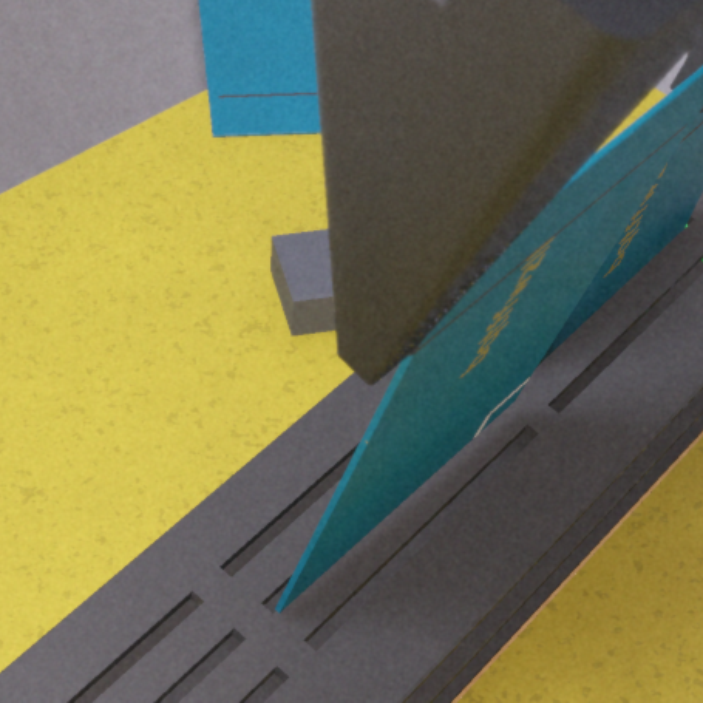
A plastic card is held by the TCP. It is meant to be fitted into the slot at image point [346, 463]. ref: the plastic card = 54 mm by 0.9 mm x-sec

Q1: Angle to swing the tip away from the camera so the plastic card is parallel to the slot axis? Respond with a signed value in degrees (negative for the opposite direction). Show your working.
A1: Tip at (400, 500)
50 mm back along its center line: (504, 323)
If it were straight, that would be at (485, 284)
The difference has a component of 27.8 px closer to the camera
At about 5.8 px/mm, that's 27.8 / 5.8 = 4.8 mm
Its back end leans asin(4.8 / 50) = 6° that way, so its tip points farther from the camera
Final answer: -6

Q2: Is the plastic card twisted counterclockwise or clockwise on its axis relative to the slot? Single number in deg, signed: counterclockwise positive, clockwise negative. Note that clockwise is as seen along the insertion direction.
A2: -2

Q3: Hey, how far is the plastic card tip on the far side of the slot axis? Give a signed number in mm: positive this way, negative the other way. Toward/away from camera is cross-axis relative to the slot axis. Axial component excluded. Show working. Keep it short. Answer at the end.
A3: Tip at (400, 500), slot at (346, 463)
Gap along the axis ≈ 3.8 mm
Pushed straight in, it lands at (395, 514)
Its miss has a component of 29.8 px closer to the camera
Scale that way ≈ 5.37 px/mm
Offset = 29.8 / 5.37 = 5.5 mm
Final answer: -5.5

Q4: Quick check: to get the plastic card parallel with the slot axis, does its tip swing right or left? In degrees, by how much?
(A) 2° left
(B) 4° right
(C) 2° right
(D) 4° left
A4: B

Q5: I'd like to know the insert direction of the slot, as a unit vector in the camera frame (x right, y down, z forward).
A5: [-0.15, 0.65, 0.74]

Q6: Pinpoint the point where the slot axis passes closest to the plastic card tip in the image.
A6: (351, 449)
